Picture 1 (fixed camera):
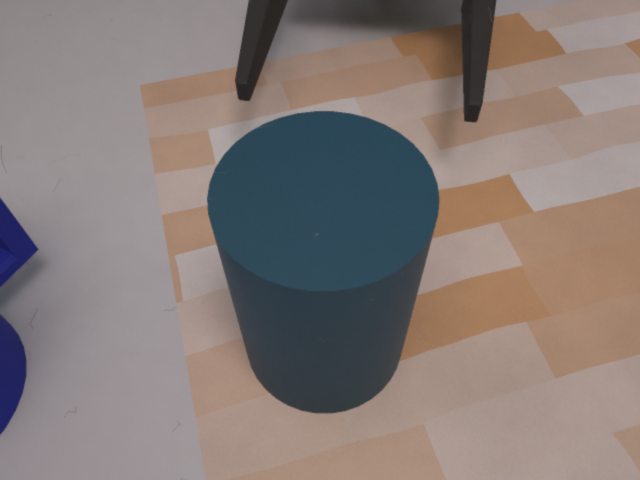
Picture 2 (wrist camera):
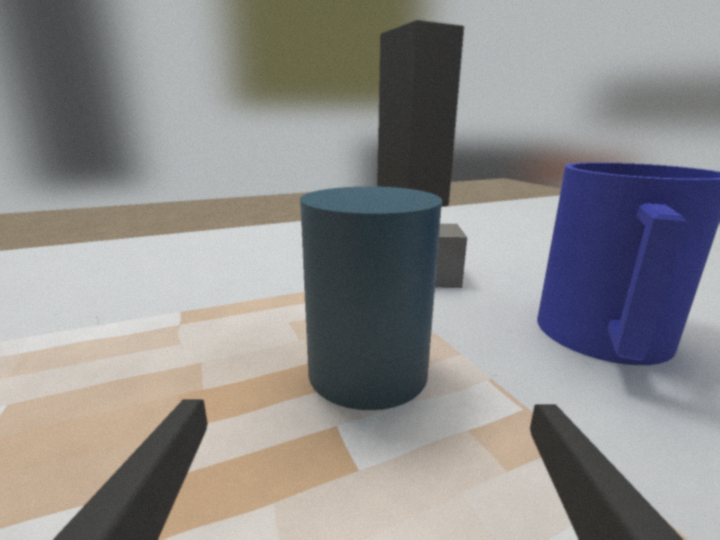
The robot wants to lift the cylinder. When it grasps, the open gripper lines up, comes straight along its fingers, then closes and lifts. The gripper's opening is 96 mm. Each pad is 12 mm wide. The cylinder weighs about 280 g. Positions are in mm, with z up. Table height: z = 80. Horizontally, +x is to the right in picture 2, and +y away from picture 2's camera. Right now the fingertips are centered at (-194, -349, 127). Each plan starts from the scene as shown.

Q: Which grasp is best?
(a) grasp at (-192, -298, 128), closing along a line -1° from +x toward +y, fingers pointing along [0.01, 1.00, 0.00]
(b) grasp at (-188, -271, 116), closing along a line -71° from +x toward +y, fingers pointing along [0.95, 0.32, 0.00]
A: (b)

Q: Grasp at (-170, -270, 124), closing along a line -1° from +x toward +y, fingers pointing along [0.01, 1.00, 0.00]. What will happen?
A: A finger hits the cylinder on the way in.

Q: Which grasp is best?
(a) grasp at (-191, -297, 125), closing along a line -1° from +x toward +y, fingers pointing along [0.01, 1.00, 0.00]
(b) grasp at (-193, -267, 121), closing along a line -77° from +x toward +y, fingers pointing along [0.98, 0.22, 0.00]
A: (b)

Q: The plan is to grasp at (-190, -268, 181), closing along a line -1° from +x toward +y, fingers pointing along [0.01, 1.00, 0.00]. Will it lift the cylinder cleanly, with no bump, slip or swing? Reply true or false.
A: false

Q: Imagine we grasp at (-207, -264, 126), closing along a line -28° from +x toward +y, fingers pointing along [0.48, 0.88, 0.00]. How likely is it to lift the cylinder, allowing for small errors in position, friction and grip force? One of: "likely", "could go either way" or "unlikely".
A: could go either way
